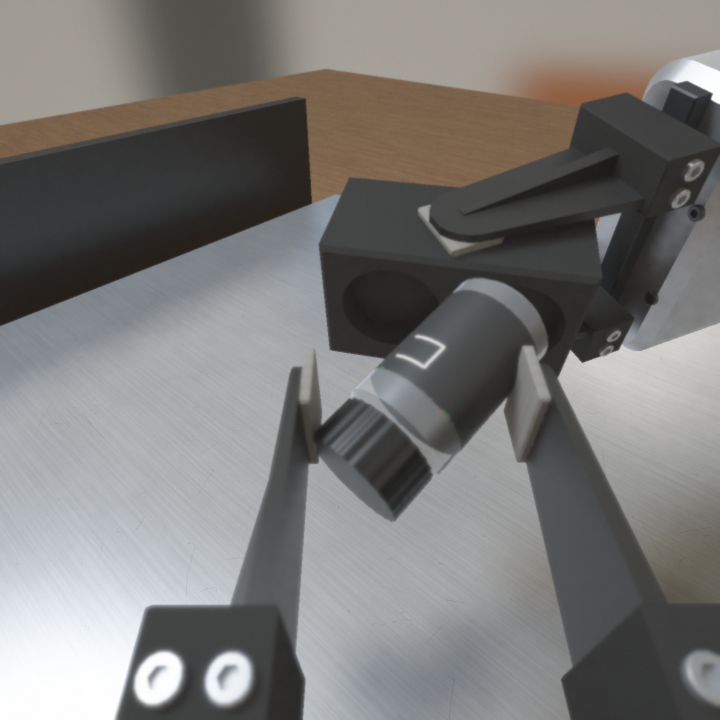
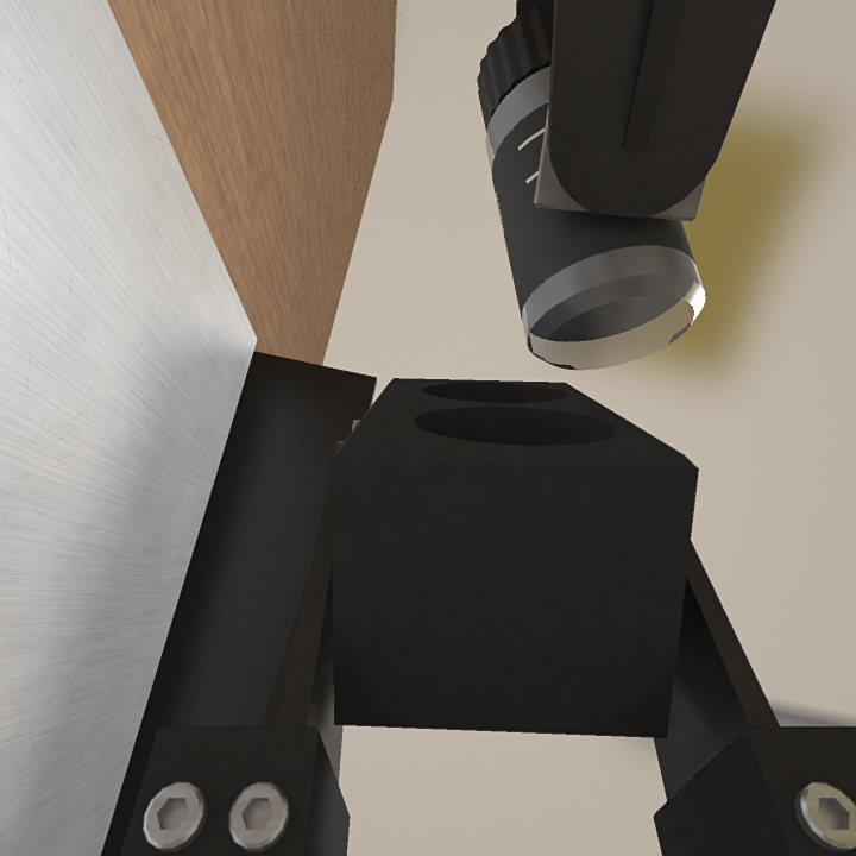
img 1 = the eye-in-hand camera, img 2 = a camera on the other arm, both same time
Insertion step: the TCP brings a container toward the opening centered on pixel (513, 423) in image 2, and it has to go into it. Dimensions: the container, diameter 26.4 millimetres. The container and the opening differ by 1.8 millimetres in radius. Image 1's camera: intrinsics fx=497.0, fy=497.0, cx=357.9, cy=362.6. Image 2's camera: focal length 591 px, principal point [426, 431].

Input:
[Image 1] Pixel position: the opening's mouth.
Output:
[509, 326]
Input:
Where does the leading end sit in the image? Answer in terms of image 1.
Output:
[504, 316]
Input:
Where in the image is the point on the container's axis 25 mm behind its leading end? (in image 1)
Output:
[440, 384]
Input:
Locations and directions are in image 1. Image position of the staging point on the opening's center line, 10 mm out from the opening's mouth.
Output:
[508, 351]
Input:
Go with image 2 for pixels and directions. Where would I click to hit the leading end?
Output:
[616, 336]
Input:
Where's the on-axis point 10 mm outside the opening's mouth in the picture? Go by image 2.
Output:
[516, 356]
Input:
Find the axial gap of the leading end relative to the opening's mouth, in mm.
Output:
12.9
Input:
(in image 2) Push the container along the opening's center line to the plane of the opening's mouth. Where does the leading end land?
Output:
[609, 420]
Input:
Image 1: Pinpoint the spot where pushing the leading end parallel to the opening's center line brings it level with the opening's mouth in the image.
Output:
[505, 283]
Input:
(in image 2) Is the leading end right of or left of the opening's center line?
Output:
right
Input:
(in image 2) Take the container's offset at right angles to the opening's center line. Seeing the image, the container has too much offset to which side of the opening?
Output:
The right
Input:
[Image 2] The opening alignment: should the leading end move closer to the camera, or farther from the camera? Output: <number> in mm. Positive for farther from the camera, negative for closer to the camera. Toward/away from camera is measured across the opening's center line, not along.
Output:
-6.9
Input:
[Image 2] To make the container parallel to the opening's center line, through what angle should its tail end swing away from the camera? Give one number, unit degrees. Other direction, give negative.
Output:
-29.1
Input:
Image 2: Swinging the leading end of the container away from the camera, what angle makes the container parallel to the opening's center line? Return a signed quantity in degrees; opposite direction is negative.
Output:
29.1
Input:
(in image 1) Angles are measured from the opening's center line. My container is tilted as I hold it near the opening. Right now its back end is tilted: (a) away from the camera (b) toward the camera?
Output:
a
